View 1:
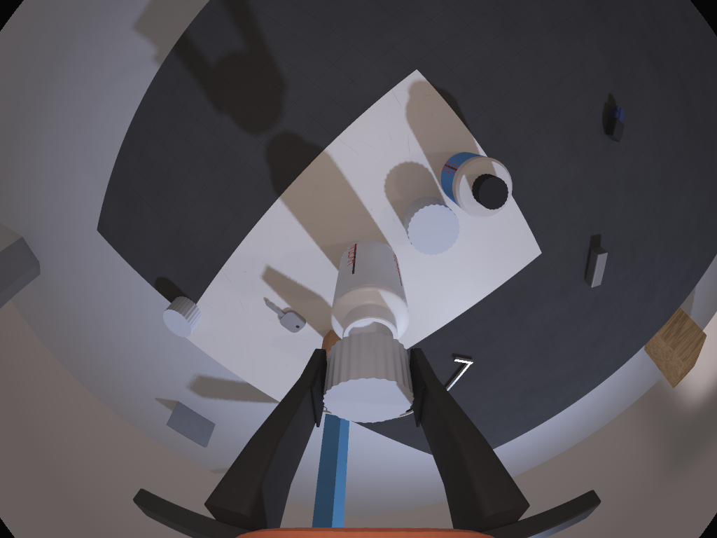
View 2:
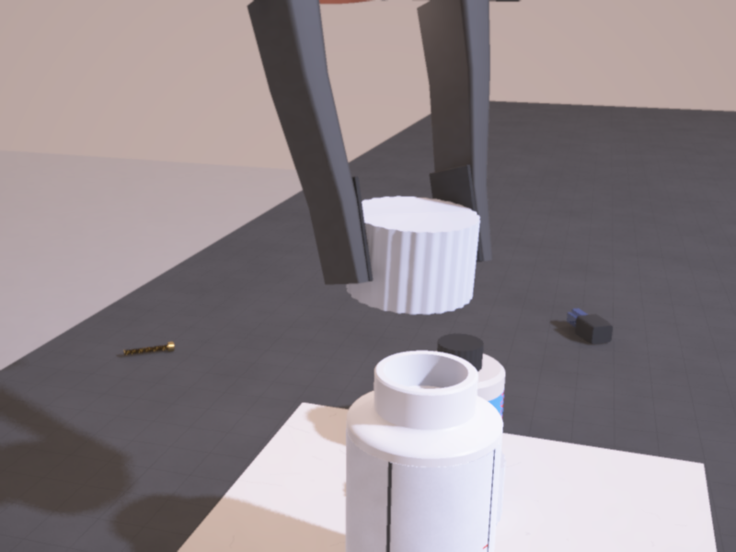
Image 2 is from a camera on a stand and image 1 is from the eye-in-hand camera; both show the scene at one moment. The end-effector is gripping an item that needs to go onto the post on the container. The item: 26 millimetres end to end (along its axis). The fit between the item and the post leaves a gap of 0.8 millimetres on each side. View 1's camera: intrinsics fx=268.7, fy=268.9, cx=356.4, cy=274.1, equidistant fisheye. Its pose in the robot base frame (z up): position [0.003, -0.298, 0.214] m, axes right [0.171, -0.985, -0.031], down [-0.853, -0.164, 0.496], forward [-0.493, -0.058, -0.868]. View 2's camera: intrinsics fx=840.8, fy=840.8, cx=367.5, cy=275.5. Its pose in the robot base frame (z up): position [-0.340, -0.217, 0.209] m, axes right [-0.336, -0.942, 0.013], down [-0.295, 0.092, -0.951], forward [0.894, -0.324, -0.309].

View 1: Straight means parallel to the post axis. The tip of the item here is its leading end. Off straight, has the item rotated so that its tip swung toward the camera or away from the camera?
Toward the camera
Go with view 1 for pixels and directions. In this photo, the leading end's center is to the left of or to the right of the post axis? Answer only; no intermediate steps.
left
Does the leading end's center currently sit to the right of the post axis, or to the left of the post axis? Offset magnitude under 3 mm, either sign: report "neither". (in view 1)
neither
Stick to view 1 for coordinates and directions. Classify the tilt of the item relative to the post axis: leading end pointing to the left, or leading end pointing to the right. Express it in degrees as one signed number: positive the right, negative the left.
-1
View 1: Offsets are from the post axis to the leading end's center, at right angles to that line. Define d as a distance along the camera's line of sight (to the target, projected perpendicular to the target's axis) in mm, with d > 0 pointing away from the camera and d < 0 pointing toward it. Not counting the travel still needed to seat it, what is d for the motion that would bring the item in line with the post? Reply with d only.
9.0
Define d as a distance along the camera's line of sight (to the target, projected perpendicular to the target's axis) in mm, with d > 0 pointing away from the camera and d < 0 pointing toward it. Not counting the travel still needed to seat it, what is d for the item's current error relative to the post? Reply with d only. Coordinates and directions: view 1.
-9.0
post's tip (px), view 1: [370, 338]
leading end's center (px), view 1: [367, 360]
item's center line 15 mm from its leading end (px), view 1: [368, 383]
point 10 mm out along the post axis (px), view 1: [370, 350]
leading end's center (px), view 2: [409, 290]
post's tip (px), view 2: [426, 370]
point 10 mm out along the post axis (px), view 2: [427, 342]
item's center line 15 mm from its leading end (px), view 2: [412, 246]
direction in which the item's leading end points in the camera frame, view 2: [-0.05, 0.94, 0.34]
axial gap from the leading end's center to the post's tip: 25.5 mm
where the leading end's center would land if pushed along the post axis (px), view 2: [407, 361]
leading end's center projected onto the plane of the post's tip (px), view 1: [367, 327]
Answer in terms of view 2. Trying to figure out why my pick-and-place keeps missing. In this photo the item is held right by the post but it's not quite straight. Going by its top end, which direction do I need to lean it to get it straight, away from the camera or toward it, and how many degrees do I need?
Away from the camera, 2°
